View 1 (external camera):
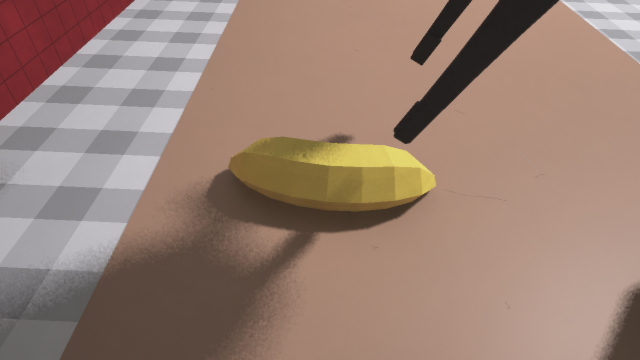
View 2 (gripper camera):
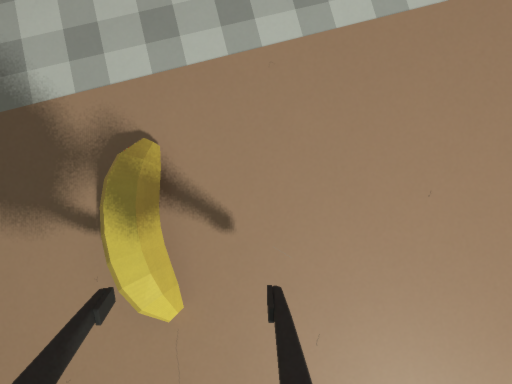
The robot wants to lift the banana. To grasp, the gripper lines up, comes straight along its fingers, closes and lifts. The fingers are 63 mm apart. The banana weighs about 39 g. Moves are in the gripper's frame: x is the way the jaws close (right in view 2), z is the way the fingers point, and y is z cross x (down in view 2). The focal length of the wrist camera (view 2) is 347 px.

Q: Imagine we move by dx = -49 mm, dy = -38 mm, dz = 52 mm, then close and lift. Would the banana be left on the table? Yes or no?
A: No

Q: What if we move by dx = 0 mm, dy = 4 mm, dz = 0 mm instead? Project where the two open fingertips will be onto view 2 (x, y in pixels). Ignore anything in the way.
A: [116, 301] and [267, 299]
